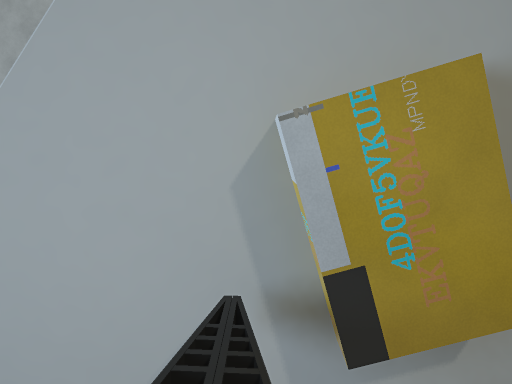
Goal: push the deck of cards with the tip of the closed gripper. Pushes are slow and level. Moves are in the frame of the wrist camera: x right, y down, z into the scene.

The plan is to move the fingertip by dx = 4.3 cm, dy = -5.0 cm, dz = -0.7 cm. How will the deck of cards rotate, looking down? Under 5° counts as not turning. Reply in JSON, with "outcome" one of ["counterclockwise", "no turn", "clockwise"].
{"outcome": "clockwise"}
